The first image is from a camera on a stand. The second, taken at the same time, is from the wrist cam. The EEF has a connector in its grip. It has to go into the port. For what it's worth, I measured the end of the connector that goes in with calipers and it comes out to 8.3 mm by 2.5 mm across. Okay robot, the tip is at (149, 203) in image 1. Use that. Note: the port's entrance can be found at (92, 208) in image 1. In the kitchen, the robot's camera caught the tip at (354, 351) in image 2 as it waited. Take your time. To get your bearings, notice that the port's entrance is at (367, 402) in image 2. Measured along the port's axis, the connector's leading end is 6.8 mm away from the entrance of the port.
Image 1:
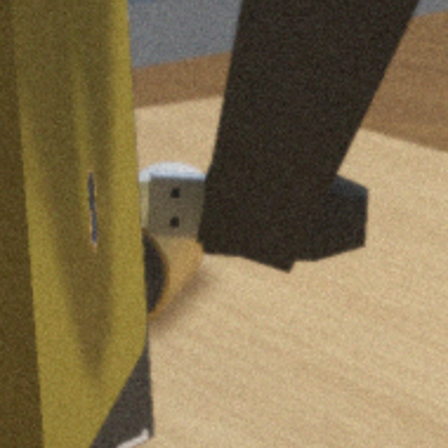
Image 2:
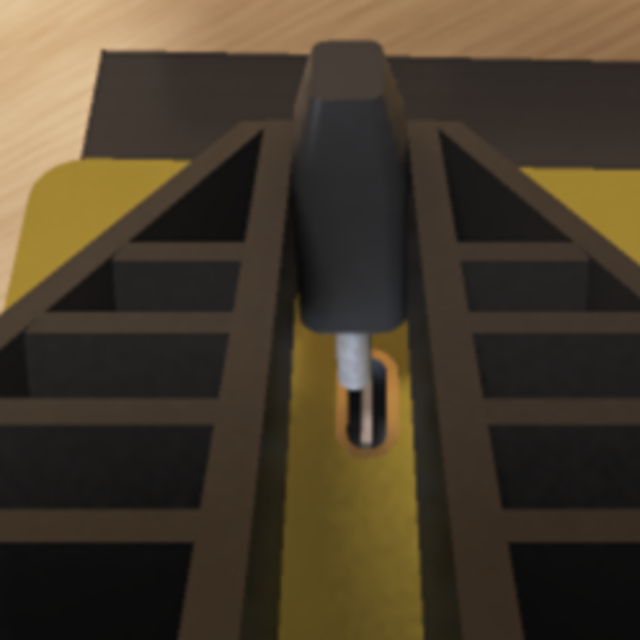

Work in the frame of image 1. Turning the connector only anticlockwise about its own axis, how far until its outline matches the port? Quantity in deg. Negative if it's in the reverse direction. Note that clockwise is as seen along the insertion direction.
-1

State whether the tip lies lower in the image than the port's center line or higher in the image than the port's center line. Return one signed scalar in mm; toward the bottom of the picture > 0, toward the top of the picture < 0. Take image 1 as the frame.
0

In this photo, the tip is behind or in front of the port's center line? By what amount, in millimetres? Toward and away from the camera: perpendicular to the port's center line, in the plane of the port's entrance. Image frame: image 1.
1 mm behind

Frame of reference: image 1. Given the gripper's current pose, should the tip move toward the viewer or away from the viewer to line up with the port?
Toward

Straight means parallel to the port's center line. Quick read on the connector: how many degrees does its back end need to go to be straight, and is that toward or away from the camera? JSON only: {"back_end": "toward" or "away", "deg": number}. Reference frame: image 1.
{"back_end": "toward", "deg": 3}

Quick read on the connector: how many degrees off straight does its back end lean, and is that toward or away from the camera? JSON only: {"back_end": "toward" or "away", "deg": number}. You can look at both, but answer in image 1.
{"back_end": "away", "deg": 3}

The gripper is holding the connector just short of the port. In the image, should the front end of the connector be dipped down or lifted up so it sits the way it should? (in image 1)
down

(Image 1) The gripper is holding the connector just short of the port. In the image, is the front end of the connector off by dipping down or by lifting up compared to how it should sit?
up

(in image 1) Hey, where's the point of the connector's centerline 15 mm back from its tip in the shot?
(271, 211)

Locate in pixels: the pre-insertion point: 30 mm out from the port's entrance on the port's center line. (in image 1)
(338, 202)

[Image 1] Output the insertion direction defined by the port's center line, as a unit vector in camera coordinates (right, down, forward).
[-1.00, 0.03, 0.07]

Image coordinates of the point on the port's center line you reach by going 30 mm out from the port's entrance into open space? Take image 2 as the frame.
(376, 131)

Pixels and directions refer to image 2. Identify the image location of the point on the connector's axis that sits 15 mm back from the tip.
(350, 203)

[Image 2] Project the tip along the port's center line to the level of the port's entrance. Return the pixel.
(353, 404)

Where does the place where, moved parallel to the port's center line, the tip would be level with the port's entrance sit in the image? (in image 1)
(94, 204)

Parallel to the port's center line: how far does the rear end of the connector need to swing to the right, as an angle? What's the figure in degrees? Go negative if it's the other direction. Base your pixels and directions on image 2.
2

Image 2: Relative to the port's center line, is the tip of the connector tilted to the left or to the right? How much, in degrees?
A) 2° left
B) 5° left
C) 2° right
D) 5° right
C
